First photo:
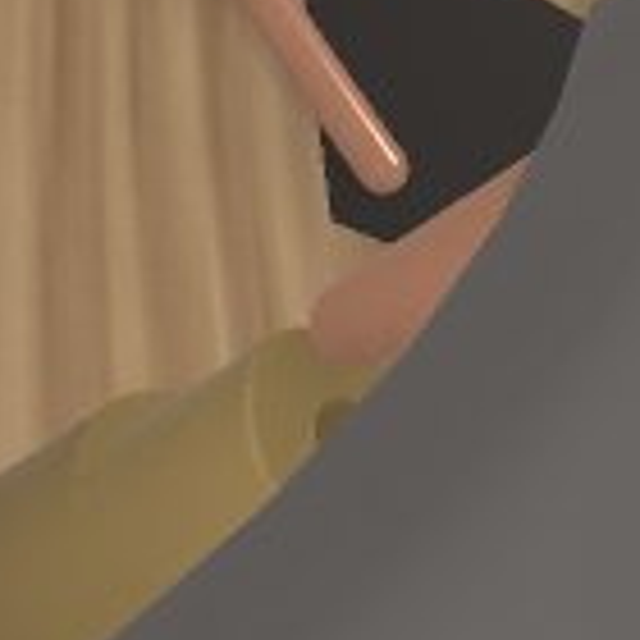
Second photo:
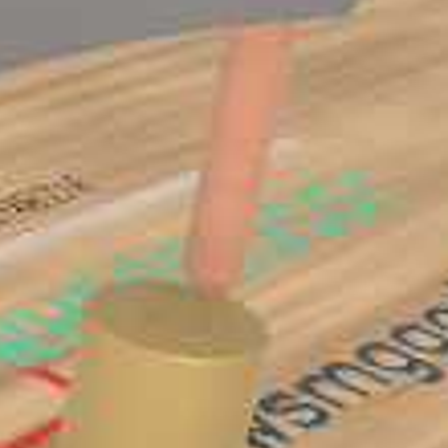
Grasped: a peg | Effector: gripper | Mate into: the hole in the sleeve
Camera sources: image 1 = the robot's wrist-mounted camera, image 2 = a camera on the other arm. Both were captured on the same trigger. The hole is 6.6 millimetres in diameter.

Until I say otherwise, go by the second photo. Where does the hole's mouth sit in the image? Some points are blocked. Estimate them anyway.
[176, 317]
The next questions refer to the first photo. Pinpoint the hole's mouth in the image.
[354, 445]
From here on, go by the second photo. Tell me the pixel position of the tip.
[207, 292]
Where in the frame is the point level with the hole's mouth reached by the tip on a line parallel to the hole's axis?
[207, 293]
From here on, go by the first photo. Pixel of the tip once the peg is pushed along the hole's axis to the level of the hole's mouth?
[325, 342]
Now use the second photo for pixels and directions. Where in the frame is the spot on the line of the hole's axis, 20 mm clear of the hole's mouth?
[218, 107]
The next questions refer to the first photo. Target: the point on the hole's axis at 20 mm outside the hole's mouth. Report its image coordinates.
[591, 311]
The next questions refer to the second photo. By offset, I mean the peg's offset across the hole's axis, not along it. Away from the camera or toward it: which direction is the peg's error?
Away from the camera.
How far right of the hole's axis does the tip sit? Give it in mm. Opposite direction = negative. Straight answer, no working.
2
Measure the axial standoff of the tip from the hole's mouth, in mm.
0 mm
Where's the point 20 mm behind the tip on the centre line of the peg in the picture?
[250, 86]
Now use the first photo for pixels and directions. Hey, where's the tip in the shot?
[326, 341]
